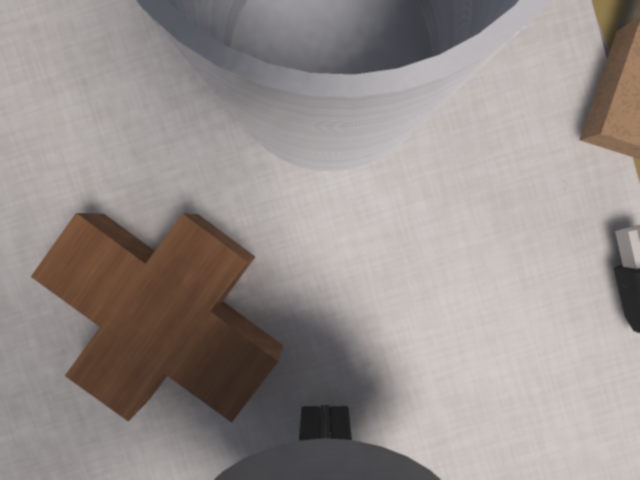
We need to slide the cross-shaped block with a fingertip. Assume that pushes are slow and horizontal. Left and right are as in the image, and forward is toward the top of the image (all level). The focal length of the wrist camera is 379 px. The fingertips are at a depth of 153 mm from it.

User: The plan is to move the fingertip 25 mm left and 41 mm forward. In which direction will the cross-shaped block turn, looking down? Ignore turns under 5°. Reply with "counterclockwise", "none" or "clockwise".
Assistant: counterclockwise

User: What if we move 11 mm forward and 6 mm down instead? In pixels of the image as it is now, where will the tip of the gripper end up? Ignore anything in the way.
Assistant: (324, 395)
